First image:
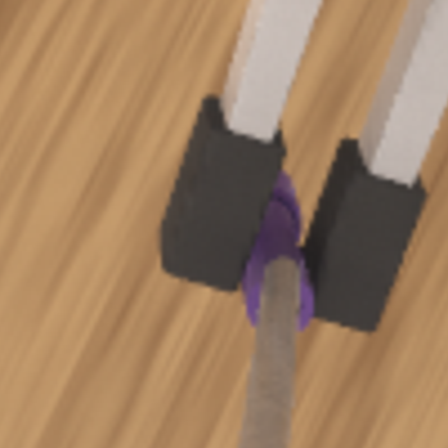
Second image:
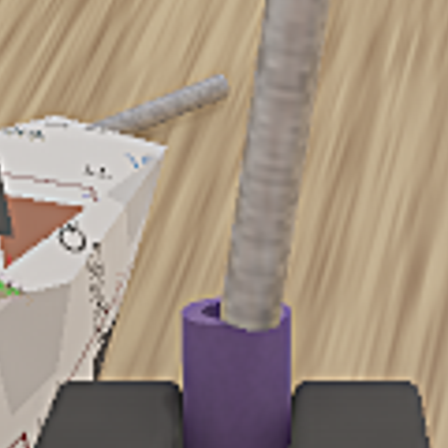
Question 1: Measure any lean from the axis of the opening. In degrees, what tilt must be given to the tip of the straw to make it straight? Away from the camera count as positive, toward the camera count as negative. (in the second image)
-7°
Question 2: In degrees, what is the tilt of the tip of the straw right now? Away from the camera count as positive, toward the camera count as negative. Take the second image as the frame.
+7°
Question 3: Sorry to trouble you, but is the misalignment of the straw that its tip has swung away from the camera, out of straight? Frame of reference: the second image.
Yes
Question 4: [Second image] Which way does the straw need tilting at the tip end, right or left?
Right
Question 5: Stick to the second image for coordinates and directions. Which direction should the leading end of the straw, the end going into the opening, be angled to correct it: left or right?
right
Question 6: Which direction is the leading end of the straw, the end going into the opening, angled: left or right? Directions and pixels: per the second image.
left
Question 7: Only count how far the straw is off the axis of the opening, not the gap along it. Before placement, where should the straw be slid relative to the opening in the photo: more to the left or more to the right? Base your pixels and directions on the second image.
It should be slid more to the left.
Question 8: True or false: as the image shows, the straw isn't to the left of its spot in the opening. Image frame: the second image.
True
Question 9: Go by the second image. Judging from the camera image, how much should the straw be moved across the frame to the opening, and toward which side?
1 mm toward the left
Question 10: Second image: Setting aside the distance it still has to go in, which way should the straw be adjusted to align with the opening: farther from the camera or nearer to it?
Farther
